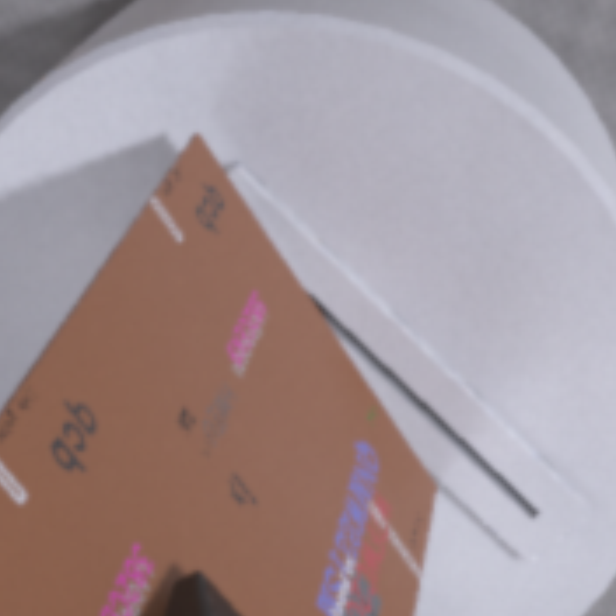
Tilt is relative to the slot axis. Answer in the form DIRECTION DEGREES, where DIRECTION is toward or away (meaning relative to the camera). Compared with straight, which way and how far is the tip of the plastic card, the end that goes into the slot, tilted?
toward 5
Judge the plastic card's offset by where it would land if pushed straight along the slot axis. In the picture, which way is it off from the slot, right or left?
left
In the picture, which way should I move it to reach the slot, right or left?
right
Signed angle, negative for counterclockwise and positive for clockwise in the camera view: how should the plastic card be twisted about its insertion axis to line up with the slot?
-13°
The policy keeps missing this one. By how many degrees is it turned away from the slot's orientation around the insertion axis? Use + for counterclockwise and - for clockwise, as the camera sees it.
-13°
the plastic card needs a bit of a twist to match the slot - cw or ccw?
ccw
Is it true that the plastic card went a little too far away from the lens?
No
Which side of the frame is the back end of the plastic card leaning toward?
Left
